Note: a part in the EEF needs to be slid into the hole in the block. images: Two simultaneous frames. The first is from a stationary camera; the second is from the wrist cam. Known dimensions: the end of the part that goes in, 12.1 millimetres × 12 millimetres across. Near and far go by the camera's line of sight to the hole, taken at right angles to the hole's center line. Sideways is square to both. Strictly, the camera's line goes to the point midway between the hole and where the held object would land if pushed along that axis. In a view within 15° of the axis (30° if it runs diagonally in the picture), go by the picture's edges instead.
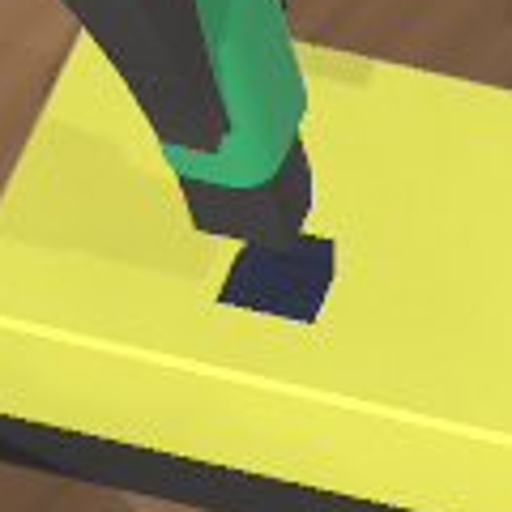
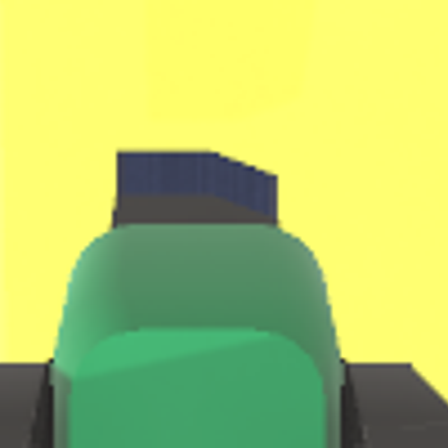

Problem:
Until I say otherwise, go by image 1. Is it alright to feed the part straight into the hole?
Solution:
Yes. It's lined up and straight, so slide it straight in.
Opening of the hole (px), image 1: (282, 272)
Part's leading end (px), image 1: (261, 203)
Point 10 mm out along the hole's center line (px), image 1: (267, 226)
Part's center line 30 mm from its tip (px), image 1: (212, 53)
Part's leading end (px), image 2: (197, 275)
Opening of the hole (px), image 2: (197, 230)
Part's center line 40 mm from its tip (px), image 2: (197, 429)
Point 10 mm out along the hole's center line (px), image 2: (196, 257)
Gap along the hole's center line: 15.0 mm
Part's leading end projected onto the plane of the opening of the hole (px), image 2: (197, 232)
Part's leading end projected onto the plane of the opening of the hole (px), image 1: (283, 272)
